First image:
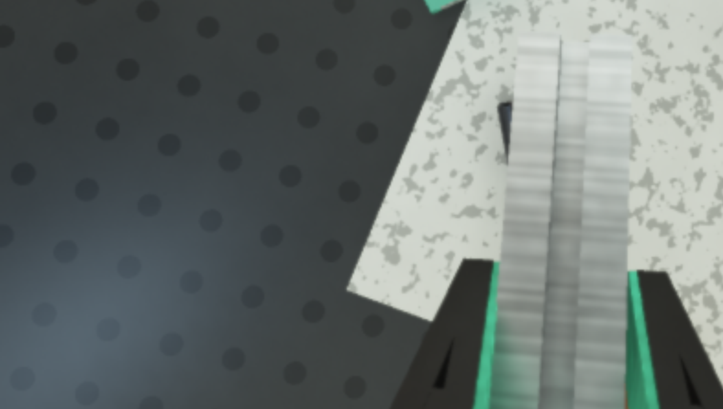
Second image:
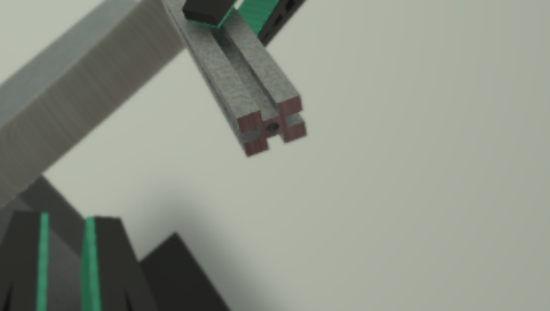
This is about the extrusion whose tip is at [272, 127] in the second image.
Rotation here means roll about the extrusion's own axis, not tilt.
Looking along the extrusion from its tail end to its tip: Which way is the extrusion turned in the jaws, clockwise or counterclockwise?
counterclockwise
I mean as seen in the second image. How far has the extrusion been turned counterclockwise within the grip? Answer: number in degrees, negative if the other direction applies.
-6
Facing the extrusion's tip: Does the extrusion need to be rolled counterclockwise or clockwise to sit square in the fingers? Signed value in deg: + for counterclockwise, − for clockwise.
+6
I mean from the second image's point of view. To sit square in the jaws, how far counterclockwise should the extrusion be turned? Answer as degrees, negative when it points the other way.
+6
